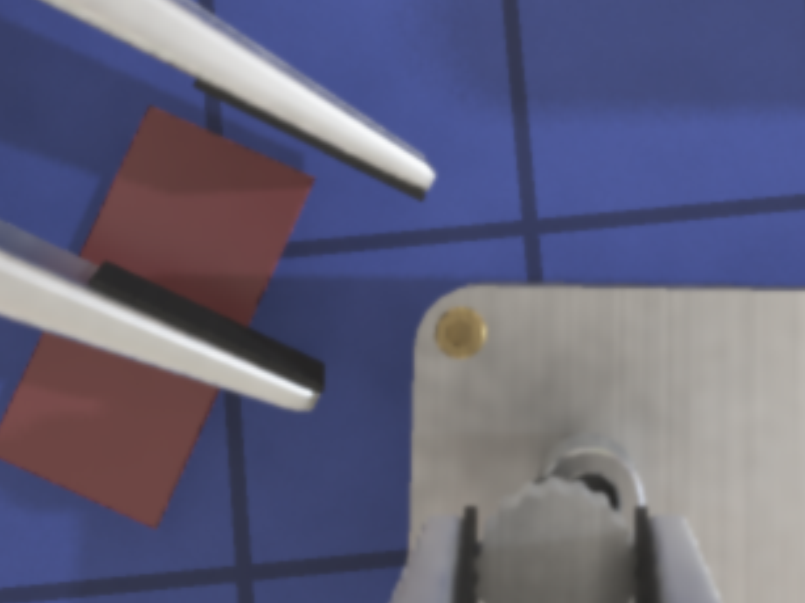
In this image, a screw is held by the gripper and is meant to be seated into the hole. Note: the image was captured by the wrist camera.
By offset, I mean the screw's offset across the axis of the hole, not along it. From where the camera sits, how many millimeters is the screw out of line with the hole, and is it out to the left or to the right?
4.3 mm, to the left

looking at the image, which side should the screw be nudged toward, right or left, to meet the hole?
right

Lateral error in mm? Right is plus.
-4.3 mm
